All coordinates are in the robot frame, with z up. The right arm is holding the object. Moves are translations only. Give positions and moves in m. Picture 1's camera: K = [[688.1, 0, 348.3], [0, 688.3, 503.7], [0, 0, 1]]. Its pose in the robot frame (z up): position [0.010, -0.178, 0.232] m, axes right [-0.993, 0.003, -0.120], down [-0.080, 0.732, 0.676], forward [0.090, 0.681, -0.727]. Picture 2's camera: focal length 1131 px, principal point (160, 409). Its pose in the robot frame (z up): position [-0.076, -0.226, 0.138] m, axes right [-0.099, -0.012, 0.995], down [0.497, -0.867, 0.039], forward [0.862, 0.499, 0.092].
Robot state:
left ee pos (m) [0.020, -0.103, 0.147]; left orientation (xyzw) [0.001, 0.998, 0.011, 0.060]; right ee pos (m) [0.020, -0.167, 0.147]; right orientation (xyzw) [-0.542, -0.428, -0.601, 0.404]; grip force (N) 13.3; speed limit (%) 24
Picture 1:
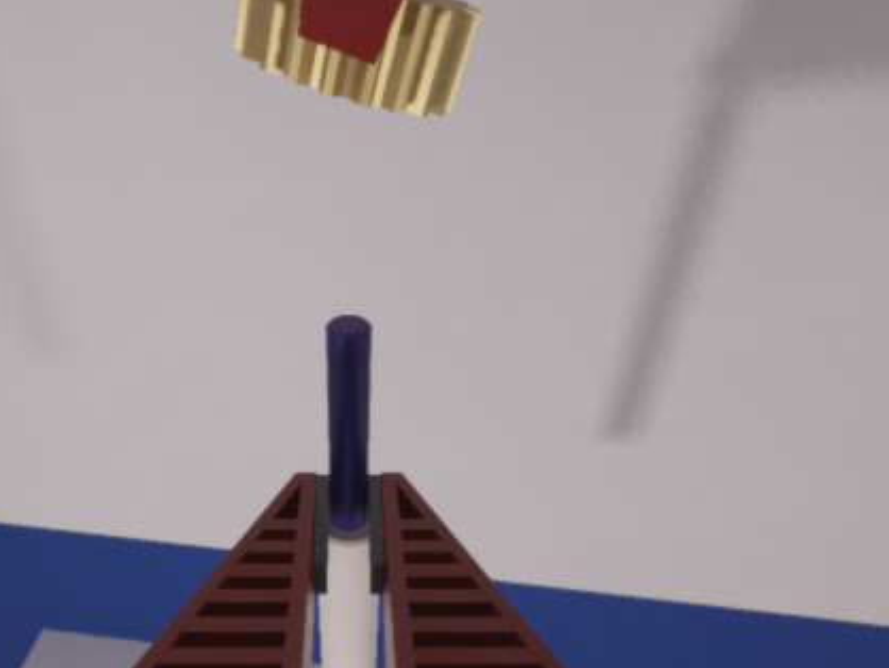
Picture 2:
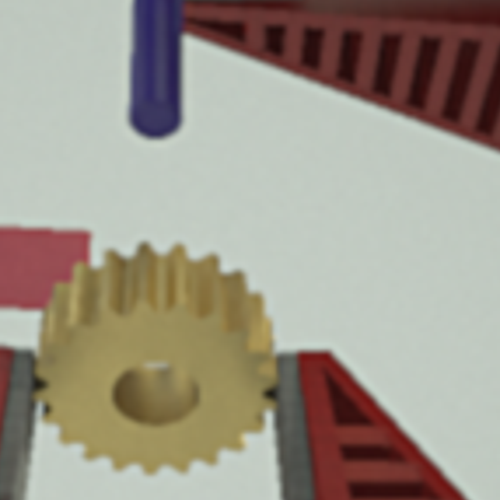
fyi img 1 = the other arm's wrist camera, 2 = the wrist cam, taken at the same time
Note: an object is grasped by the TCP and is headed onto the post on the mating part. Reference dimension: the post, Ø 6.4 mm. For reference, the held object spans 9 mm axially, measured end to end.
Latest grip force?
13.3 N
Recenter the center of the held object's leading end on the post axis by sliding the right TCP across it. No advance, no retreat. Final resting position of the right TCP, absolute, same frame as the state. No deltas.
[0.020, -0.167, 0.147]
